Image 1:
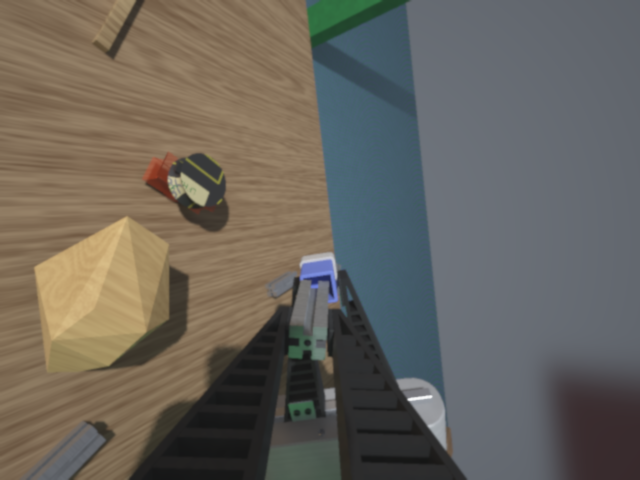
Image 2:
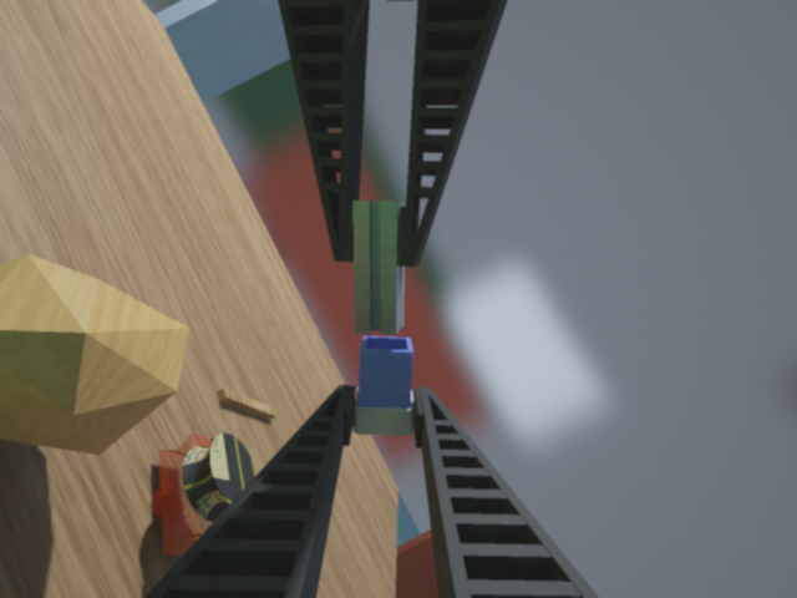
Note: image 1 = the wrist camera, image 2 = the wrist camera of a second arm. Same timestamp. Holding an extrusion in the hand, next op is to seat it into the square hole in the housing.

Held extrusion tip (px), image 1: (314, 293)
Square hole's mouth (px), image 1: (318, 289)
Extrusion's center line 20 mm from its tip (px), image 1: (311, 311)
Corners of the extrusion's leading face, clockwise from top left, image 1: (301, 279), (328, 281), (327, 306), (300, 305)
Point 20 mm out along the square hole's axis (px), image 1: (318, 305)
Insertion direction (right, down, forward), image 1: [0.01, -0.25, 0.97]
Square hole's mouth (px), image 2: (386, 343)
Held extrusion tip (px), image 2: (380, 328)
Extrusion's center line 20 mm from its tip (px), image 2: (380, 274)
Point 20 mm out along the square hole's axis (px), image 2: (388, 290)
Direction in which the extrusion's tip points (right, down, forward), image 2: [-0.01, 0.98, 0.18]
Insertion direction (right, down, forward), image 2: [-0.04, 0.99, 0.17]
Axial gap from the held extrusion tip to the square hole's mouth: 5.4 mm
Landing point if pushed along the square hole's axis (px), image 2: (379, 343)
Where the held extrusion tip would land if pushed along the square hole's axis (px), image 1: (314, 289)
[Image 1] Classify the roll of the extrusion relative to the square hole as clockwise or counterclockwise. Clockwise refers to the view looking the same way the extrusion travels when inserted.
Clockwise
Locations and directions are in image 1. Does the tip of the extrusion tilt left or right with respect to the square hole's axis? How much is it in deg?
2 degrees right
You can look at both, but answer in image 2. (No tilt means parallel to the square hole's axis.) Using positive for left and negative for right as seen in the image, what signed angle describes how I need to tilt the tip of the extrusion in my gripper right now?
2°
